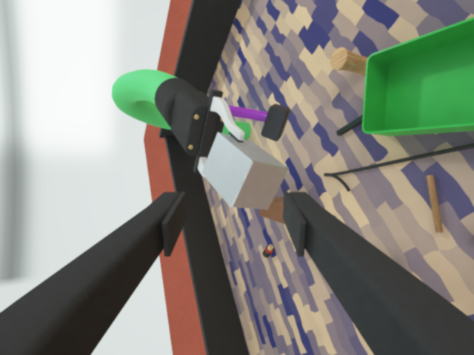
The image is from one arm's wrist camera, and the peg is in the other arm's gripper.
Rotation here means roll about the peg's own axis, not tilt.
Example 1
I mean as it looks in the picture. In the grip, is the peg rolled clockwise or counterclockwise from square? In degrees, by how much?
11.0 degrees clockwise

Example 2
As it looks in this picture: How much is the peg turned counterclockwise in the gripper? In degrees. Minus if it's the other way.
-11.0

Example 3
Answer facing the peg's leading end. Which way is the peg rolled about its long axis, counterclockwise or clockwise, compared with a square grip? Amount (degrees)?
11.0 degrees clockwise
